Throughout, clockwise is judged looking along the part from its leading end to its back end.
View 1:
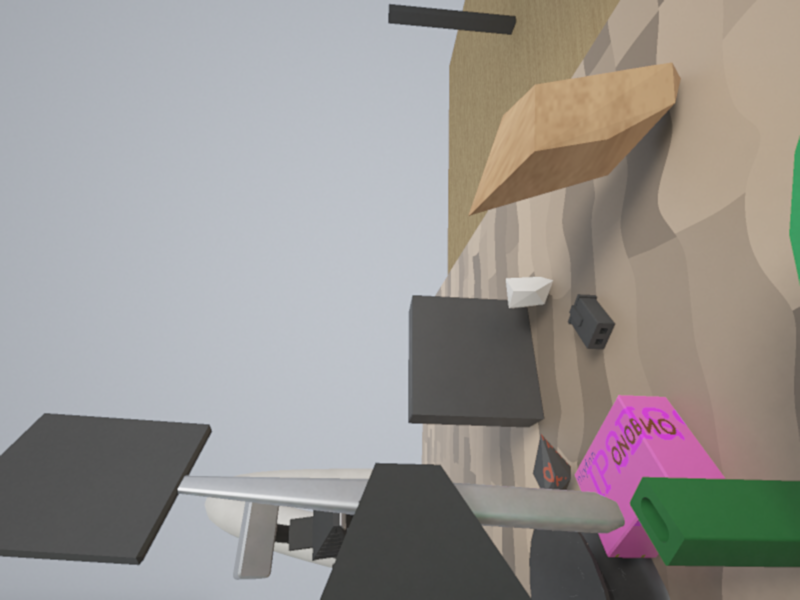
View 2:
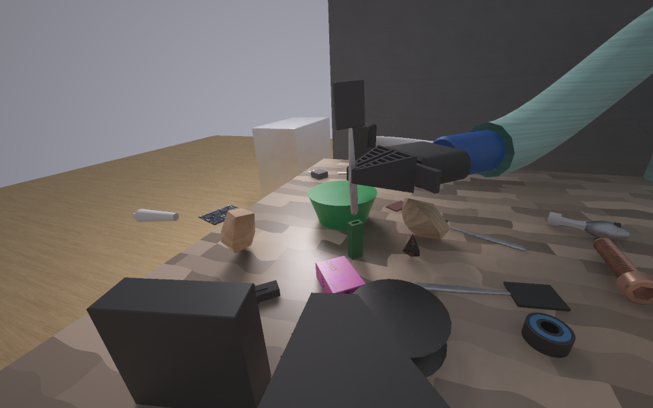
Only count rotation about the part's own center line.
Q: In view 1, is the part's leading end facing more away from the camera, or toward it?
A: away
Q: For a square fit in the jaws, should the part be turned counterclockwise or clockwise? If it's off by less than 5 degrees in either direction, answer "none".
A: none
